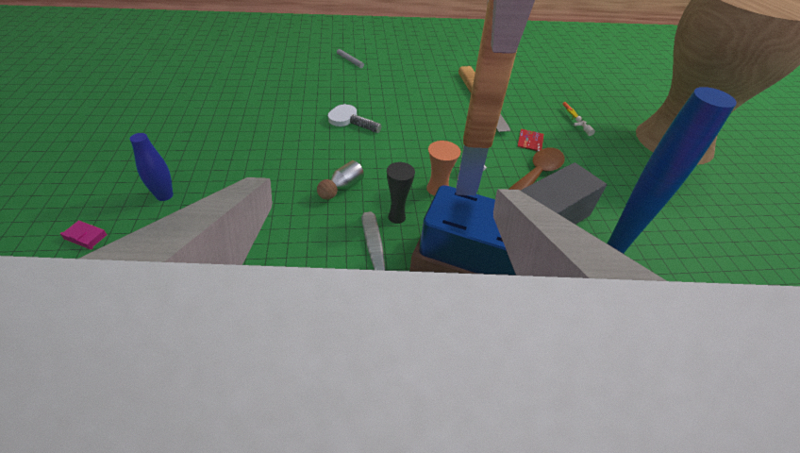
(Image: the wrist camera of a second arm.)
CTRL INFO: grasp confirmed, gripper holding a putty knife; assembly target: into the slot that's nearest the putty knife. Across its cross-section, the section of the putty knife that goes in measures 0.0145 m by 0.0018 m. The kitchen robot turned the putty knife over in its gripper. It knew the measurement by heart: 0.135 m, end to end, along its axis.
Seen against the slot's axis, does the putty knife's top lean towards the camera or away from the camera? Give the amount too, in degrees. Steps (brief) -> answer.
If it were straight, the putty knife would be seen about 49° from end-on
It's seen about 40° from end-on
Its top leans 49 - 40 = 9° towards the camera, so its tip points away from the camera
=> towards, 9 degrees
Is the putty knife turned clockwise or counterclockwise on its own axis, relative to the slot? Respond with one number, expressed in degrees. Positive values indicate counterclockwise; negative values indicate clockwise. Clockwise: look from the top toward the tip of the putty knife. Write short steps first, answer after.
Across its tip, its midline runs from [456, 194] to [475, 195]
Matched to the slot, that would run from [456, 191] to [474, 197]
So it's rolled about 17° counterclockwise
=> 17
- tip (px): [465, 194]
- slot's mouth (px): [465, 196]
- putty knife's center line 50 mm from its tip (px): [477, 140]
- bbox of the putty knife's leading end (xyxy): [456, 193, 475, 195]
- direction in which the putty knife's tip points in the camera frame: [-0.02, 0.58, 0.81]
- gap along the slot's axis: 3.6 mm
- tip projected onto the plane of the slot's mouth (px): [464, 198]
